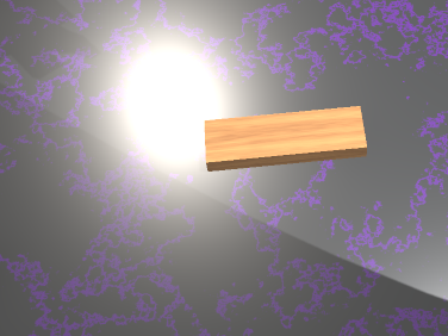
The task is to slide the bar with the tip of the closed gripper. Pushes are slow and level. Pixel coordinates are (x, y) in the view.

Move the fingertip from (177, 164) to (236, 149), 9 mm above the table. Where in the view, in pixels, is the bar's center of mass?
(285, 138)

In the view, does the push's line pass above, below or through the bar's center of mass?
Through it

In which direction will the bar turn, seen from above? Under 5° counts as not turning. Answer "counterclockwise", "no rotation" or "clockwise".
no rotation
